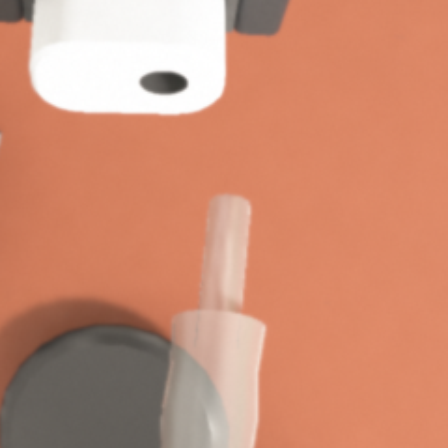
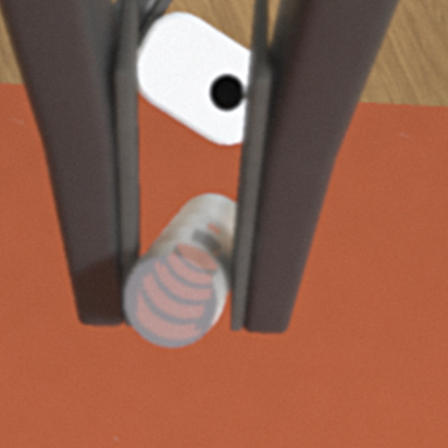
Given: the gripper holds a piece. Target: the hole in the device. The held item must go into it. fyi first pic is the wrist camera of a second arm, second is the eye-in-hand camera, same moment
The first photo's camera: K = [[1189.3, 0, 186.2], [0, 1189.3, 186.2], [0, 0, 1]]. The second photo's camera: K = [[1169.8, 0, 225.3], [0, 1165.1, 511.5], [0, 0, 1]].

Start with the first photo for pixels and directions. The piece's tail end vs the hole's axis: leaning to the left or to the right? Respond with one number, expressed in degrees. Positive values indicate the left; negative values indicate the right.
+5
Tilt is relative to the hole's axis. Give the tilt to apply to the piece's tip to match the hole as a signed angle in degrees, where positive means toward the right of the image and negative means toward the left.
-5°
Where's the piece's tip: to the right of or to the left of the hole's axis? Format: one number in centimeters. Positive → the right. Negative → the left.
+0.8
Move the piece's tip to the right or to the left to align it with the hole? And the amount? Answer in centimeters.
0.8 cm left
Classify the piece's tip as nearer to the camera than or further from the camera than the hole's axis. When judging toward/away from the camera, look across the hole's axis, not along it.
Further
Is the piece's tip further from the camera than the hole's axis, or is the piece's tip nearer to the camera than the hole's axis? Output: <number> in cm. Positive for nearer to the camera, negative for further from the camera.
-1.7
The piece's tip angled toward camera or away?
toward
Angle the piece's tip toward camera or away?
away
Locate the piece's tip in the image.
[230, 201]
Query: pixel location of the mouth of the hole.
[163, 83]
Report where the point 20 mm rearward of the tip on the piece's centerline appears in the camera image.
[215, 354]
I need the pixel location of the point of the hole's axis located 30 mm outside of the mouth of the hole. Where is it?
[157, 327]
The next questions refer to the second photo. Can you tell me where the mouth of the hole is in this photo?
[227, 92]
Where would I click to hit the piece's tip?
[220, 217]
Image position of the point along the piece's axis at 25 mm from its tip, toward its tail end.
[205, 242]
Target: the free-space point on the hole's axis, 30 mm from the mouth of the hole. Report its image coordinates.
[232, 101]
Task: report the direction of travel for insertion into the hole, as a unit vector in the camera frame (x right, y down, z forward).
[-0.03, -0.38, 0.93]
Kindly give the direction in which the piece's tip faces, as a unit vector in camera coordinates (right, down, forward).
[0.08, -0.38, 0.92]
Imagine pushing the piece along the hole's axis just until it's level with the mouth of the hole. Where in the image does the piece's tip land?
[219, 211]
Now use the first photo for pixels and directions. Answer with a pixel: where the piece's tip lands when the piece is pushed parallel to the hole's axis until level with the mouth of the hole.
[229, 151]
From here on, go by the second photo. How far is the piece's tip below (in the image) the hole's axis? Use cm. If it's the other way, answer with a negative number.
+1.9
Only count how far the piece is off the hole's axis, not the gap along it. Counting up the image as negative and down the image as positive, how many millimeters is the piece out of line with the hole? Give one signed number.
+19 mm
